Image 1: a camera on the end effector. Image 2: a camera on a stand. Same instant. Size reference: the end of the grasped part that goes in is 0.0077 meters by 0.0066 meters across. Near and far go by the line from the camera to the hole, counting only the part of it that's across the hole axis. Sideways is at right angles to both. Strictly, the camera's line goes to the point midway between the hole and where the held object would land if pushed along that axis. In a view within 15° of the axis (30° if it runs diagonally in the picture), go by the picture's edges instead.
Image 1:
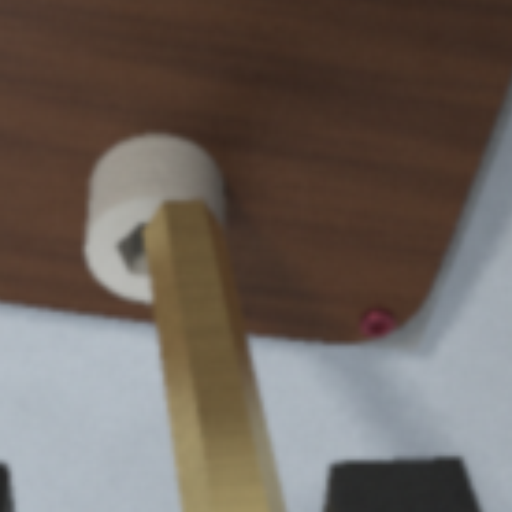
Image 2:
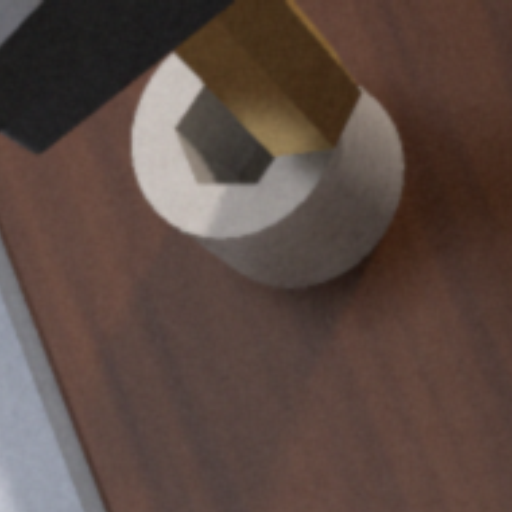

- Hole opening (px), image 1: [156, 251]
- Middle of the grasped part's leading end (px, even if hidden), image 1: [182, 225]
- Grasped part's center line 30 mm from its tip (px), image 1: [221, 442]
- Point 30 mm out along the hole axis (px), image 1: [152, 486]
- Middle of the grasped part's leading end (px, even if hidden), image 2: [303, 102]
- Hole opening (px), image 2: [234, 128]
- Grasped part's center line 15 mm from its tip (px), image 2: [227, 17]
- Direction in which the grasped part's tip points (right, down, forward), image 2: [0.21, 0.15, 0.97]
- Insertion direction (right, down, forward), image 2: [0.33, 0.17, 0.93]
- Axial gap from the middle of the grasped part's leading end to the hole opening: 1.6 mm
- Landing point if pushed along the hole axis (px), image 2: [314, 111]
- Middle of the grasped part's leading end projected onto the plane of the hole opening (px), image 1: [182, 215]

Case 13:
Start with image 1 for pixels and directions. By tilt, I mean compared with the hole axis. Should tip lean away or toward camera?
toward

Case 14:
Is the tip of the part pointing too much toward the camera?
No

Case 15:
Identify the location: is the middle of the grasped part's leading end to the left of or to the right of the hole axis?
Right

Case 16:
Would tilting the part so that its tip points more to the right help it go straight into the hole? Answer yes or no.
yes

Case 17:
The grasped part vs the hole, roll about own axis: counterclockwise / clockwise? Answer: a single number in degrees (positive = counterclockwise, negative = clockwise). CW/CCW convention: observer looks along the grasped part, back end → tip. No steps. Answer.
10

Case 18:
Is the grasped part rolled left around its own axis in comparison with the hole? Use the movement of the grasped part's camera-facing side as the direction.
Yes

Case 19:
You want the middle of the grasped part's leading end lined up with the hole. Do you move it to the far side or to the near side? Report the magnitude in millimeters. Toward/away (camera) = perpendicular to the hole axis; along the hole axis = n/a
Far side, 4.8 mm
